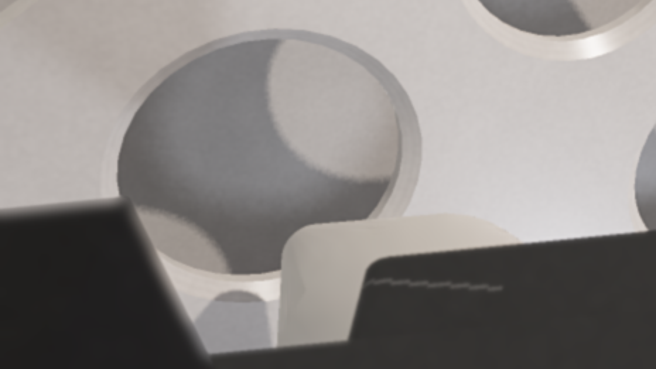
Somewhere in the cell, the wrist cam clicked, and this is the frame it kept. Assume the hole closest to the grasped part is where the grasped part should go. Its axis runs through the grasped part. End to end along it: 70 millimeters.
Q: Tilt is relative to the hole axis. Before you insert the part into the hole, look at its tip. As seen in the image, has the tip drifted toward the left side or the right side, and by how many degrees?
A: The left side, 10 degrees
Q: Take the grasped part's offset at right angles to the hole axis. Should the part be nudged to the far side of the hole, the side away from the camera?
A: No
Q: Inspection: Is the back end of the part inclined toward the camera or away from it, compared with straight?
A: The back end is inclined 6° toward the camera.
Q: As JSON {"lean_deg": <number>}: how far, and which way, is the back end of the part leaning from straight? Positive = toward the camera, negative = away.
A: {"lean_deg": 6}
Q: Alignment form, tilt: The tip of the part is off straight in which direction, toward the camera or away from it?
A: The tip is off straight by 6° away from the camera.
